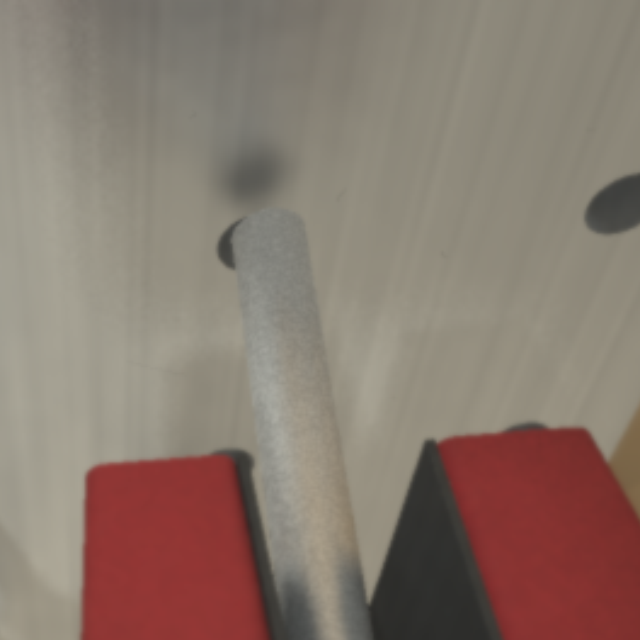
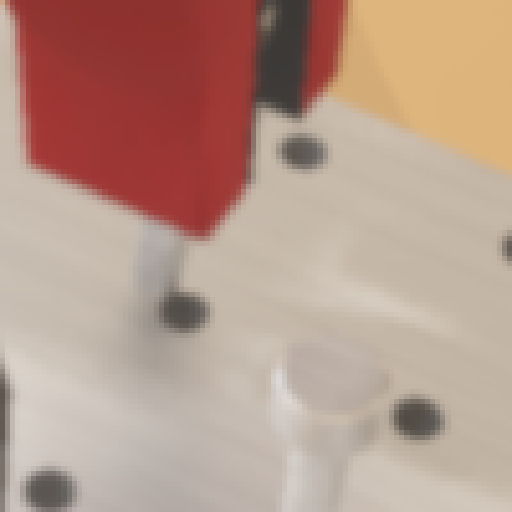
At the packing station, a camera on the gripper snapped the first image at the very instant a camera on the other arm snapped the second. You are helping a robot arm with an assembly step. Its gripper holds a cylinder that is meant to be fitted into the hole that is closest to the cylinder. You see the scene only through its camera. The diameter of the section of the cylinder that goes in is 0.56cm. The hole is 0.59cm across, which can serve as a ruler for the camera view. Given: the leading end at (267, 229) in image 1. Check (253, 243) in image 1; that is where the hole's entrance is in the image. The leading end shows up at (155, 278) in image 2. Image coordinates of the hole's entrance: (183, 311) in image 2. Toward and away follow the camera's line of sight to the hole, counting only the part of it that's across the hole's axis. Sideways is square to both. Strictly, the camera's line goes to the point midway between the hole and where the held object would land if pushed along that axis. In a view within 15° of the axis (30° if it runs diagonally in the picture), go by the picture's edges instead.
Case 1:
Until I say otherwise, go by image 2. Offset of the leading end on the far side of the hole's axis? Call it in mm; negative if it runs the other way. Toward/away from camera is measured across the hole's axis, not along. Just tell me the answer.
1.9
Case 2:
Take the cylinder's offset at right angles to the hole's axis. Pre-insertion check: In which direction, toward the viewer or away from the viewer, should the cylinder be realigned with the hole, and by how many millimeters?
Toward the viewer, 1.9 mm
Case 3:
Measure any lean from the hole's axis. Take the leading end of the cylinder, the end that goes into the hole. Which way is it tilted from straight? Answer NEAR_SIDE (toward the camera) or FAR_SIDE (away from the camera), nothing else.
FAR_SIDE
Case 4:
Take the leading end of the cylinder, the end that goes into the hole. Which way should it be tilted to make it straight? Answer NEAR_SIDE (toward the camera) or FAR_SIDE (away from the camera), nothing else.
NEAR_SIDE
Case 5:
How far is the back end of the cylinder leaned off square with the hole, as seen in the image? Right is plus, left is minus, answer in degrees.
5°
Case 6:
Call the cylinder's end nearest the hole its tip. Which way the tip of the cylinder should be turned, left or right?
It should be turned to the right.
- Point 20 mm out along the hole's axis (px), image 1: (296, 427)
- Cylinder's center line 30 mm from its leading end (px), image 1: (317, 570)
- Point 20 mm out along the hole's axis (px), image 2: (195, 189)
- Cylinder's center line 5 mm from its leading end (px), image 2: (162, 252)
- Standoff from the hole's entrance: 3.0 mm
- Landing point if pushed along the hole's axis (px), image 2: (154, 296)
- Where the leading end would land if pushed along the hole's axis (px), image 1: (261, 204)
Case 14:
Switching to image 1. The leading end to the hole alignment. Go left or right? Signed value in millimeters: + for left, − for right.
1.3
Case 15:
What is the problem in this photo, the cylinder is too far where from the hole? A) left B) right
B
